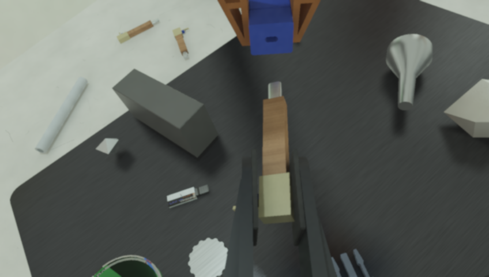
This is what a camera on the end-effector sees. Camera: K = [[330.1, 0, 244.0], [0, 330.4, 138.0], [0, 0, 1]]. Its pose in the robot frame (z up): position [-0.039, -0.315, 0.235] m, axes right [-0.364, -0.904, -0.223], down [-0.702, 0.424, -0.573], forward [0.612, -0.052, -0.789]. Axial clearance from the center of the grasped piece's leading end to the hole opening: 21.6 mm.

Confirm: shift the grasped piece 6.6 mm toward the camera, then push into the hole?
No. Tilt the grasped piece's tail end 2° right and 2° toward the camera, pivoting on its tip. Roll it 14° clockwise, as seen from its tail end. Then make that move, and slide it straight in.

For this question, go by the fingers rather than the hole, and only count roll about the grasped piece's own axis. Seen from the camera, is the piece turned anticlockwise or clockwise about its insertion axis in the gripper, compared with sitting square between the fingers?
Anticlockwise

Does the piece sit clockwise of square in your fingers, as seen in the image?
No

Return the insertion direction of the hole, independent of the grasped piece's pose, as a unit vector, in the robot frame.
[0.93, -0.37, -0.02]

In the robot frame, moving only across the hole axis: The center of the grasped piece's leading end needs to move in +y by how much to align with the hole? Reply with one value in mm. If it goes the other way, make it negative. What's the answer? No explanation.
-0.6

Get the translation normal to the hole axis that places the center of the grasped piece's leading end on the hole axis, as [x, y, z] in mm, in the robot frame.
[-0.1, -0.6, 6.6]

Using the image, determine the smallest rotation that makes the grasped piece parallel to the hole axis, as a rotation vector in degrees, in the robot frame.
[1, 2, 3]

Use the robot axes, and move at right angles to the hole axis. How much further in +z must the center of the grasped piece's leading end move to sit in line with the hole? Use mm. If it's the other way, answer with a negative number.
6.6
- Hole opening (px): (271,39)
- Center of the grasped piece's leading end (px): (274,84)
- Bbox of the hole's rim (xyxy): [264, 36, 277, 42]
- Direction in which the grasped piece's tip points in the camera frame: [0.04, -0.82, 0.57]
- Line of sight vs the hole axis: 37°
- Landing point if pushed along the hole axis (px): (272,51)
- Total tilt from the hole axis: 3°
